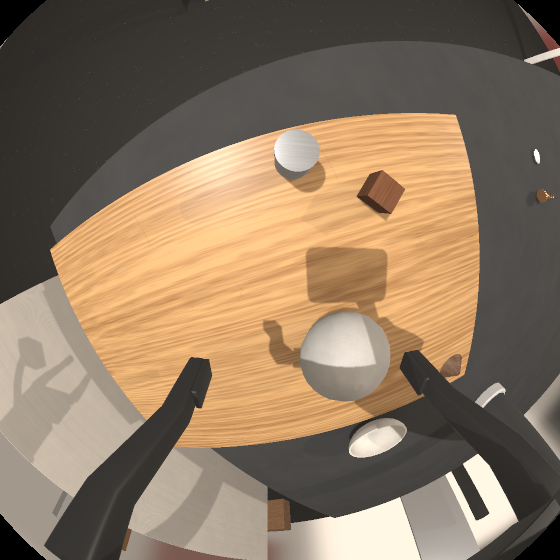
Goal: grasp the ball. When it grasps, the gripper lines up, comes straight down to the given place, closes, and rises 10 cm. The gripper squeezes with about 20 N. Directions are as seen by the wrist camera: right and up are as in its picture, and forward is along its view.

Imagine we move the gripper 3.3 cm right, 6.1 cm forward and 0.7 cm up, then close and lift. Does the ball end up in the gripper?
No

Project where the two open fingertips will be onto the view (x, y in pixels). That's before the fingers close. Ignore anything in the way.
(283, 326) and (400, 322)

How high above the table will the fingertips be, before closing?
4.0 cm
